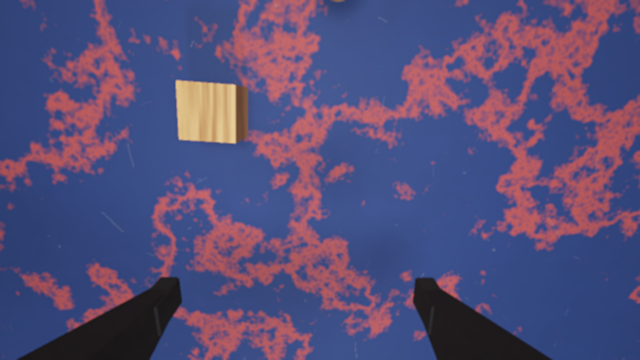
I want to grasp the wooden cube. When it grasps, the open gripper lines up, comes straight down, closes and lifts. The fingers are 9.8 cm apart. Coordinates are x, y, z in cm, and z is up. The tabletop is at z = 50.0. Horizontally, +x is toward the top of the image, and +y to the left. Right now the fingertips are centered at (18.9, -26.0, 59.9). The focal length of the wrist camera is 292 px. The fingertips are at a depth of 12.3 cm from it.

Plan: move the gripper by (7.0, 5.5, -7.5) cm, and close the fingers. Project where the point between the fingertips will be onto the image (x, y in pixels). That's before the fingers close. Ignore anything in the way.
(211, 113)

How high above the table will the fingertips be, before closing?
2.4 cm

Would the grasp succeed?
Yes.

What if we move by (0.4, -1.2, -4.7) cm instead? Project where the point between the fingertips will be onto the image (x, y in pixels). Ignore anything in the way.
(324, 232)

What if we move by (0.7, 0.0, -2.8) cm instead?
(301, 244)

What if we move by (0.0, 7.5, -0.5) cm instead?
(125, 284)
